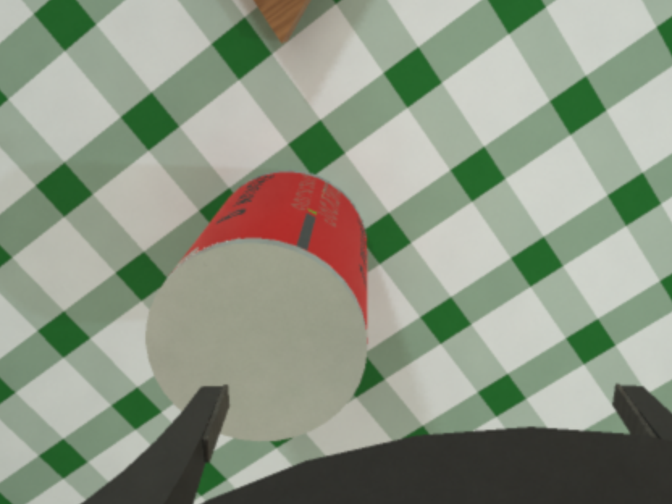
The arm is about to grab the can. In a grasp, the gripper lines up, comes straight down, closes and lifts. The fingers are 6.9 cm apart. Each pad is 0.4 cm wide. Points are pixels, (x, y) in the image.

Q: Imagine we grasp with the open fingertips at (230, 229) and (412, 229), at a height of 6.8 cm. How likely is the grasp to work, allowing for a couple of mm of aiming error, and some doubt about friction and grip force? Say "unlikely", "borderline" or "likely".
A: unlikely
